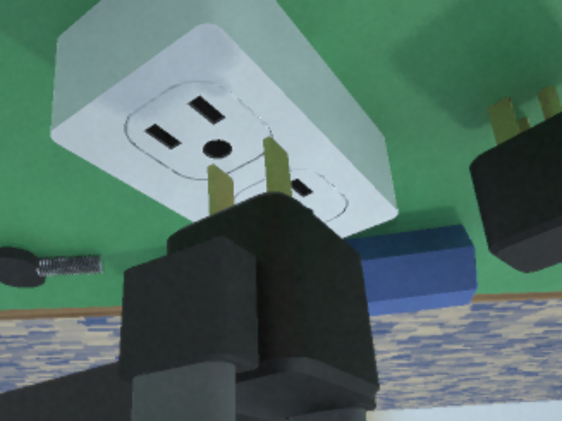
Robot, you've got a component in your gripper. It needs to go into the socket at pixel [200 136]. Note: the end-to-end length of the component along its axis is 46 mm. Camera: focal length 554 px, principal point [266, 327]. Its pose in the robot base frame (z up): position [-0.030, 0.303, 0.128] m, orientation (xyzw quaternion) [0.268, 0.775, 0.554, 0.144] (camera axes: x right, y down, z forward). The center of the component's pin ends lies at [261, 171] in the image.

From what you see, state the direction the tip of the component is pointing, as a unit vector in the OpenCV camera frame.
[-0.07, -0.94, 0.34]

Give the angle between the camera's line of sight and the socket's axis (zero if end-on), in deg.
51

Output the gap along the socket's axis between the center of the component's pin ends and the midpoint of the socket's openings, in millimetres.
17.0

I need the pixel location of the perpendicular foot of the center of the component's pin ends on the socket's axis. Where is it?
[203, 202]

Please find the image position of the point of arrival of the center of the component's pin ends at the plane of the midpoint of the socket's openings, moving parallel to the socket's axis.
[256, 102]

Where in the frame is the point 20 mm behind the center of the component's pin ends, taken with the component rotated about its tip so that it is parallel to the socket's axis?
[269, 262]

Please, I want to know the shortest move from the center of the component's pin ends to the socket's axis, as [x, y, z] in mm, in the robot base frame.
[15.7, 0.4, 0.0]

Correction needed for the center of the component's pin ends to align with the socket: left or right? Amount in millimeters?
12.3 mm left

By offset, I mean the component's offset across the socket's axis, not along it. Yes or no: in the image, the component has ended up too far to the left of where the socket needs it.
No

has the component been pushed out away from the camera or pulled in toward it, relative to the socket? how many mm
pulled in toward the camera, 9.7 mm

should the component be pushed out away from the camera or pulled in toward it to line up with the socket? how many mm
pushed out away from the camera, 9.7 mm

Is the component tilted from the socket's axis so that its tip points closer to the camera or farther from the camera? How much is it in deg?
0°

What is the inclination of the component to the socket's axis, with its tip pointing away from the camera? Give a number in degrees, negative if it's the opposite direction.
0

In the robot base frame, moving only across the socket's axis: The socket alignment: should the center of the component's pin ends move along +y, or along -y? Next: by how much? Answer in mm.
0.4 mm +y

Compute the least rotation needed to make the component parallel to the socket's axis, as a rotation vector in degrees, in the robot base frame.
[0, 0, 0]

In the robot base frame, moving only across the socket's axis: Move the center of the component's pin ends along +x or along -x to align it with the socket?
+x
